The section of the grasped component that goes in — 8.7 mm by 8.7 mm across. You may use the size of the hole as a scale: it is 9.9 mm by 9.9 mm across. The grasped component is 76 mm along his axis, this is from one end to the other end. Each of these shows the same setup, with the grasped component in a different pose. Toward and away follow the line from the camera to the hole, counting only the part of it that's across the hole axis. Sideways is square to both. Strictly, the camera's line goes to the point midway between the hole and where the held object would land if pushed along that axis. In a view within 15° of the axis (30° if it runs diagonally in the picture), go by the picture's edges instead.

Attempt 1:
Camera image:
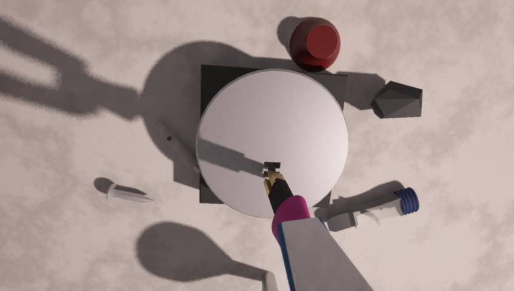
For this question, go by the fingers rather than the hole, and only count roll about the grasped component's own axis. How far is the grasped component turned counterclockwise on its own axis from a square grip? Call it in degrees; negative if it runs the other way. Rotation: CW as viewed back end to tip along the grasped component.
-28.4
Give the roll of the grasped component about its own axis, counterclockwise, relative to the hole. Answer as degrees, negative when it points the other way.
-17.7
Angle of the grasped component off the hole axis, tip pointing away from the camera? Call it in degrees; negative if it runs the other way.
-5.7
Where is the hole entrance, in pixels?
(271, 169)
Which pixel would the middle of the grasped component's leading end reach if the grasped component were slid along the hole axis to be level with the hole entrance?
(271, 174)
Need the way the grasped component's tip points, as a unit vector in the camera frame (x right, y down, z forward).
[-0.12, -0.32, 0.94]

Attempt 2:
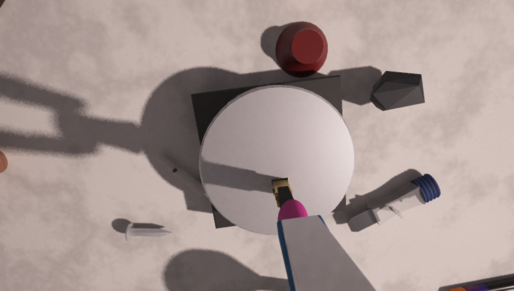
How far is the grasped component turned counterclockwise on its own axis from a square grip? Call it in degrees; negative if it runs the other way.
0.0
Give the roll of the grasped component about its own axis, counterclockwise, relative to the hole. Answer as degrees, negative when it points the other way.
0.0
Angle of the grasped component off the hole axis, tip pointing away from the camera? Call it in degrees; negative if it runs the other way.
0.0
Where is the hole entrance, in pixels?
(280, 186)
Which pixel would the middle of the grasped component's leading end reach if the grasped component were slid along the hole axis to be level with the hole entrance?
(280, 186)
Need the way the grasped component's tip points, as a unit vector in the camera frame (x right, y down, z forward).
[-0.05, -0.24, 0.97]

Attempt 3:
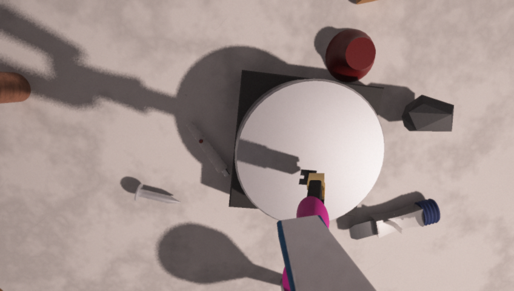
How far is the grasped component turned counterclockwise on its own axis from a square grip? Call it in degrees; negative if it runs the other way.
-0.5
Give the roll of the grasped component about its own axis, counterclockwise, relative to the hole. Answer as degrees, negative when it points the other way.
13.7
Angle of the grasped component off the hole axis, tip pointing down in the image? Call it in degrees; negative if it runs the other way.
-4.8
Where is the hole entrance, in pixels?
(307, 177)
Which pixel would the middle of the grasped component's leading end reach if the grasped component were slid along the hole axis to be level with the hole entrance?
(312, 173)
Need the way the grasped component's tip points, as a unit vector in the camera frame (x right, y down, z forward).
[0.27, -0.31, 0.91]

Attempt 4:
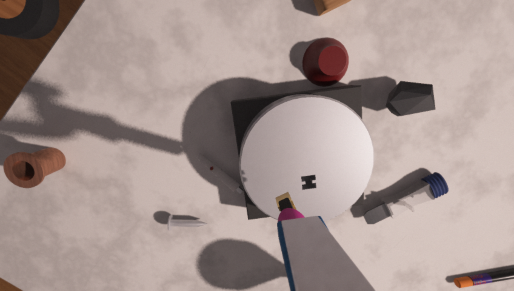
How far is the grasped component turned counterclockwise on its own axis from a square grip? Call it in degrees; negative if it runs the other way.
18.4
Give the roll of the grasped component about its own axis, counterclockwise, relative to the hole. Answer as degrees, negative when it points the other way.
18.3
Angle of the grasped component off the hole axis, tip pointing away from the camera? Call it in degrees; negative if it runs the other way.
6.8
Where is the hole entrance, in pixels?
(308, 182)
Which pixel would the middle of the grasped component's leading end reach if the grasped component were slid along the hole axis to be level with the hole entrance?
(279, 185)
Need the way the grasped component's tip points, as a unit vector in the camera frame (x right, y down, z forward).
[-0.01, -0.12, 0.99]

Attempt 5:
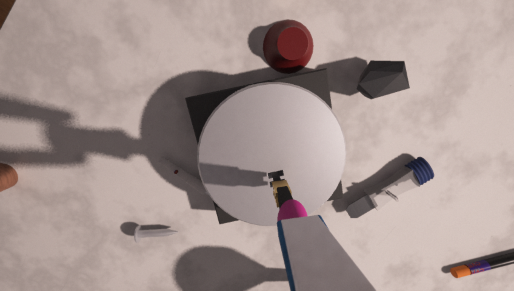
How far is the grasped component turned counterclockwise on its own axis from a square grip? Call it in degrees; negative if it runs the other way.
0.0
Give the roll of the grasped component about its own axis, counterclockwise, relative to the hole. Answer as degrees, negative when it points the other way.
-4.4
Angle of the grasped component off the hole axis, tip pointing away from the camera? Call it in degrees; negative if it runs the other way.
0.0
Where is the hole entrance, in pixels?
(276, 178)
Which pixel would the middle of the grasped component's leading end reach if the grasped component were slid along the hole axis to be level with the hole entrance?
(277, 181)
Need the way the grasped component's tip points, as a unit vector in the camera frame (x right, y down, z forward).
[-0.06, -0.24, 0.97]

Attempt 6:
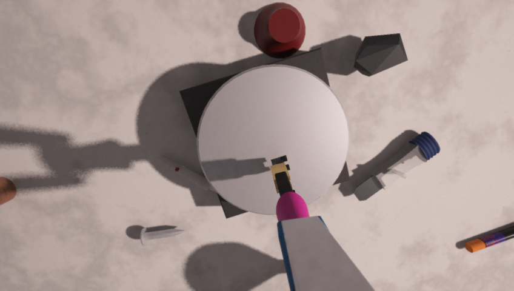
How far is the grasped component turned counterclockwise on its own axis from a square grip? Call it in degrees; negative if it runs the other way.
7.2
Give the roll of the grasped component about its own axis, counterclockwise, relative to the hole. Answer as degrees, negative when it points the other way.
-2.1
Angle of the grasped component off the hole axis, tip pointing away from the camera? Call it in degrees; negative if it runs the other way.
-8.0
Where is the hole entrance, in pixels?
(280, 164)
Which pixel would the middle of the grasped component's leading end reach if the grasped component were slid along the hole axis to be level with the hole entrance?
(276, 166)
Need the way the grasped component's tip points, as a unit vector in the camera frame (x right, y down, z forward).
[-0.07, -0.38, 0.92]

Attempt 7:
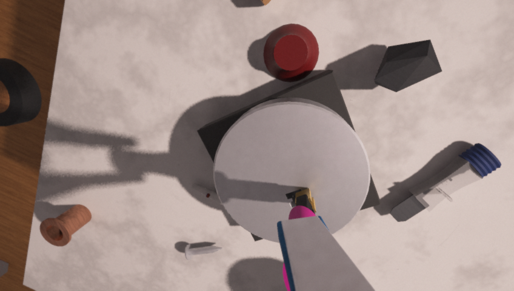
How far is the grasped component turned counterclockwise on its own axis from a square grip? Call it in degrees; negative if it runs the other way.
18.3
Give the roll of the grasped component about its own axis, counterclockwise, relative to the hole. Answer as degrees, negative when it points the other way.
1.1
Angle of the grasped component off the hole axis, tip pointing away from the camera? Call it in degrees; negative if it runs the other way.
8.8
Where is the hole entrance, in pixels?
(296, 198)
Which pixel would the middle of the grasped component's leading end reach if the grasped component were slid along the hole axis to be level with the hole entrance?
(305, 195)
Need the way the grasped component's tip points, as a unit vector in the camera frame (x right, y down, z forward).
[0.17, -0.16, 0.97]

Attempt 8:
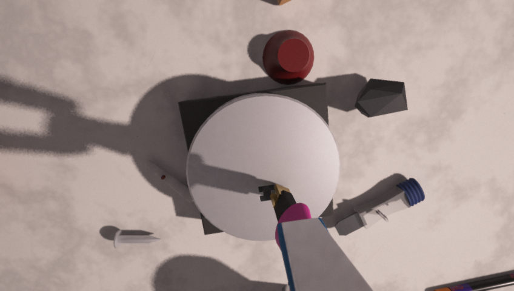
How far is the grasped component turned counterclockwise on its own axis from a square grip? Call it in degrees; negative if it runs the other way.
-30.0
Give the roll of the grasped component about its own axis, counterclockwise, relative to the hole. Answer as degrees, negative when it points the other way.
-30.1
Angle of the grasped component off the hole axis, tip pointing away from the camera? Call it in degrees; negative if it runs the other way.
2.5
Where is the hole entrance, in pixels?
(267, 193)
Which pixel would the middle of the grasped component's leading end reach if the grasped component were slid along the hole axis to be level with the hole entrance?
(278, 190)
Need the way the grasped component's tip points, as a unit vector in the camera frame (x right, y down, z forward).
[-0.06, -0.19, 0.98]
